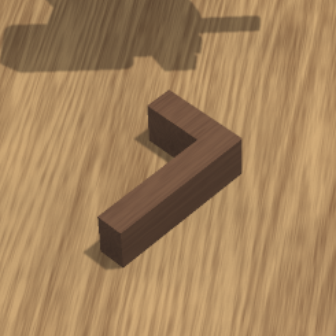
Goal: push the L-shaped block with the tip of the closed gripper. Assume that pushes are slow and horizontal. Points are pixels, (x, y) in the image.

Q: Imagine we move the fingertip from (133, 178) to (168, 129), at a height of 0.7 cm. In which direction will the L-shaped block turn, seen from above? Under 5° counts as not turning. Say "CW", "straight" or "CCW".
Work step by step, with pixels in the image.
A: In the image, it goes mostly up.
The center of mass is at (175, 175). Projected to the push's height, it's at (175, 185).
The push's line passes left of the center of mass.
Pushing up, left of the center of mass, turns it clockwise.
Answer: CW
